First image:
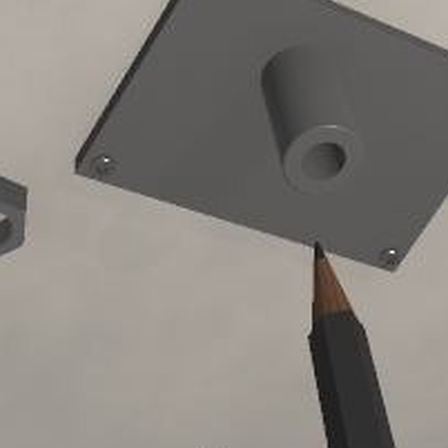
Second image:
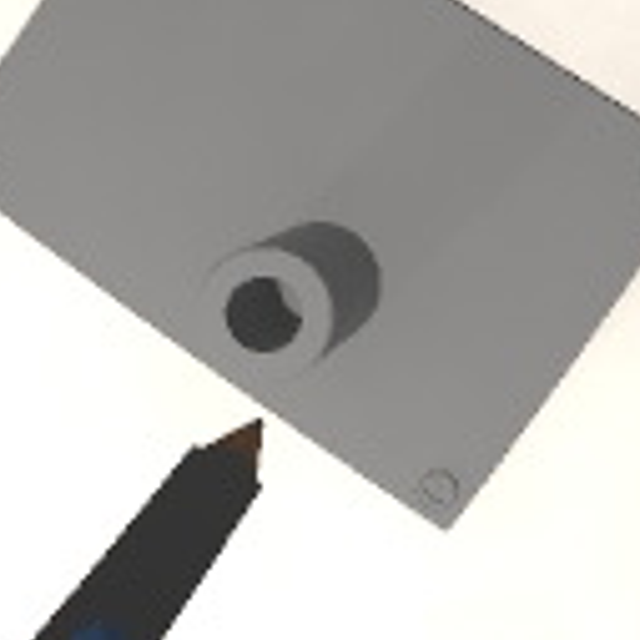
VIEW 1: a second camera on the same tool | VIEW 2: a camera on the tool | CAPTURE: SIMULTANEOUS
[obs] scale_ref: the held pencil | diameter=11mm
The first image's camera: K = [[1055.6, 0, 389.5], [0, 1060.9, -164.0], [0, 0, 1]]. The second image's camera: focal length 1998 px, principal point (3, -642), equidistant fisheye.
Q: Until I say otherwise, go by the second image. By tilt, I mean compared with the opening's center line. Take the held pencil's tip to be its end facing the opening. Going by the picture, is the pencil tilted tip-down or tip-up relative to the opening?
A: tip-up
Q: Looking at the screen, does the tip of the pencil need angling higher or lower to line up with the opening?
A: Lower
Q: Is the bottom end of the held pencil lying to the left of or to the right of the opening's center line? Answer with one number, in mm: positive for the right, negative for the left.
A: 8.4
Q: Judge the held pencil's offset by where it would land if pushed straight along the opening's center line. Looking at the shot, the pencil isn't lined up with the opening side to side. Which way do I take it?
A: Left
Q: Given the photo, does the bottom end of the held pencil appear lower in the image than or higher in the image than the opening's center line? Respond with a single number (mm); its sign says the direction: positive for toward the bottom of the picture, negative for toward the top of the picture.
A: 9.0
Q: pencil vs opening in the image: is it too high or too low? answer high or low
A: low
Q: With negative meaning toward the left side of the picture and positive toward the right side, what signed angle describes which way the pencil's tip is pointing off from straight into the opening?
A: -3°
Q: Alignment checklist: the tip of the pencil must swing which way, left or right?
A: right
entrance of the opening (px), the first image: (323, 161)
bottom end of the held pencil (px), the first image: (316, 244)
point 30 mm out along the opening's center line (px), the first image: (351, 247)
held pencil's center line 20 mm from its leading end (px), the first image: (331, 310)
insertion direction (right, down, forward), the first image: [-0.26, -0.37, 0.89]
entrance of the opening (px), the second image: (263, 314)
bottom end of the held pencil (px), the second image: (259, 421)
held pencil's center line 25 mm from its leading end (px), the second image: (216, 481)
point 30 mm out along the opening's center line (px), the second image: (207, 345)
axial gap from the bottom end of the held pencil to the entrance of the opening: 36.0 mm
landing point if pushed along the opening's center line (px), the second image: (320, 375)
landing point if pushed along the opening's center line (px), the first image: (287, 138)
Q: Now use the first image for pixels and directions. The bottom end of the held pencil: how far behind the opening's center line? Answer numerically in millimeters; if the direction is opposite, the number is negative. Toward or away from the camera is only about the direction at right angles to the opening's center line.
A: -10.2
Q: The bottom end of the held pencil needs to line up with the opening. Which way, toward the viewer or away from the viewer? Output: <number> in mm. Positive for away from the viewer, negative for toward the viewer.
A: 10.2
